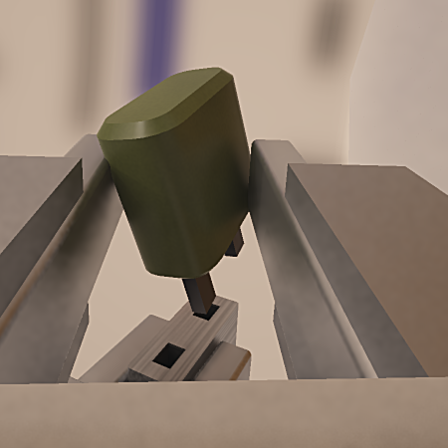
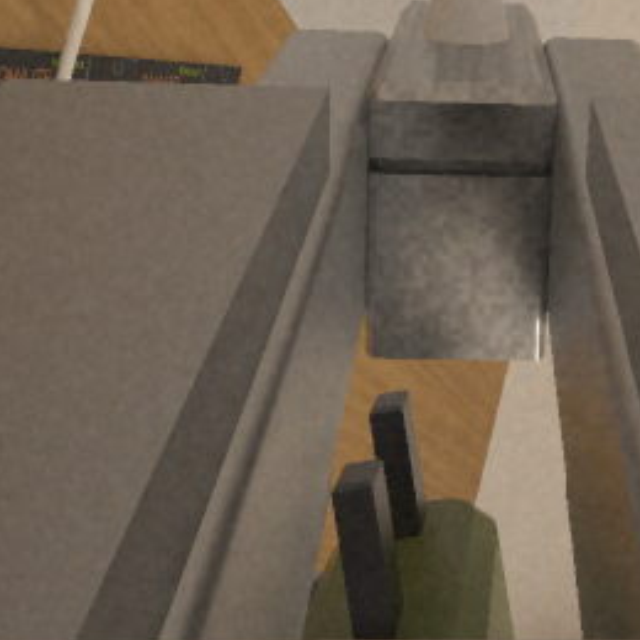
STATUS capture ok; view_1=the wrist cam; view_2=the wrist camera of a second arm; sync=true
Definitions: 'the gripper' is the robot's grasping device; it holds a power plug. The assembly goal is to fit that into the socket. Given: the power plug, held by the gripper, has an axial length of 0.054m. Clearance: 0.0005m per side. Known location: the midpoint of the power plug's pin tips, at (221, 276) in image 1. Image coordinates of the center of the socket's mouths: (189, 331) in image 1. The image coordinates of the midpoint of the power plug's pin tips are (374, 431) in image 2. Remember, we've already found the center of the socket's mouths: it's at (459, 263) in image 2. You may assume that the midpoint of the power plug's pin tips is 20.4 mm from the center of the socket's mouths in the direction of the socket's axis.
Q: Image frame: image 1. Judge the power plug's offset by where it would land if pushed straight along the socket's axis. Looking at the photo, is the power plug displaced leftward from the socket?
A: No
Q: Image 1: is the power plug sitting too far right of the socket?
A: yes
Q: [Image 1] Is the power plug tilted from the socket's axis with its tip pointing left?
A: No
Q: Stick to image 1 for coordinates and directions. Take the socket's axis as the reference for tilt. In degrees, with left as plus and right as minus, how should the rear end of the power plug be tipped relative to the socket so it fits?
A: -16°
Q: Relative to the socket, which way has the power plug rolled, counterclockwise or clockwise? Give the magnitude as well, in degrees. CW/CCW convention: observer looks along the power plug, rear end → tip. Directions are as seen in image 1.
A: Counterclockwise, 2 degrees
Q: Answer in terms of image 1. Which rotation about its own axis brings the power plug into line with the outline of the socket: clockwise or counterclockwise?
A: Clockwise
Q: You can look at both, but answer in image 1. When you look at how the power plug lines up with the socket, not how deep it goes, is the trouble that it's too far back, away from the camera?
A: No
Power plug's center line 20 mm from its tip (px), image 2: (402, 615)
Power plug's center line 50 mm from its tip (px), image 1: (173, 109)
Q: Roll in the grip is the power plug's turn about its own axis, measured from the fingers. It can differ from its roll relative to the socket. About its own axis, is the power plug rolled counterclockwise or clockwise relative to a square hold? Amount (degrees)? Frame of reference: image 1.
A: Clockwise, 26 degrees
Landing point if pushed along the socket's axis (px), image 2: (376, 255)
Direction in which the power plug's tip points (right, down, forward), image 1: [0.21, 0.89, 0.39]
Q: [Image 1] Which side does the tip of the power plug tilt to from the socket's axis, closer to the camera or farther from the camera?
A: Farther
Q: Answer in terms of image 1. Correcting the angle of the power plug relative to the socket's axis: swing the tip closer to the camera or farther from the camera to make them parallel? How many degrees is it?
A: Closer, 7 degrees
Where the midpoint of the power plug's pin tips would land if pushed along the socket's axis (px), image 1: (217, 337)
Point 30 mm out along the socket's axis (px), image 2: (451, 519)
